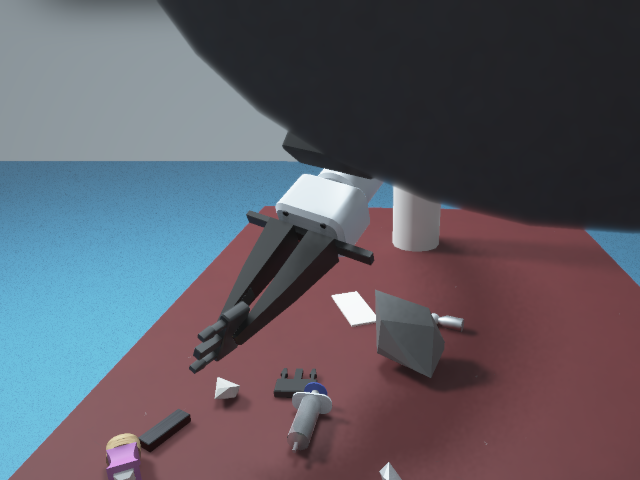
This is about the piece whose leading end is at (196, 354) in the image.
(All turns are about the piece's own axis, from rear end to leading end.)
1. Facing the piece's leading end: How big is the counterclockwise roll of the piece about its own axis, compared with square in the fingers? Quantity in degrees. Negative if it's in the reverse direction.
-17
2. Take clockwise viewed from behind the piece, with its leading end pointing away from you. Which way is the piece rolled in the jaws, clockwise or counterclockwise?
counterclockwise
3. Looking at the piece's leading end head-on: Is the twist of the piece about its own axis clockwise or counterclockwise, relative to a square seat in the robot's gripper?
clockwise
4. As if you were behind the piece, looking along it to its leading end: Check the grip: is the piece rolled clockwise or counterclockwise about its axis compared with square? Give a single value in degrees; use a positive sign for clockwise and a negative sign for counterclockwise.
-17
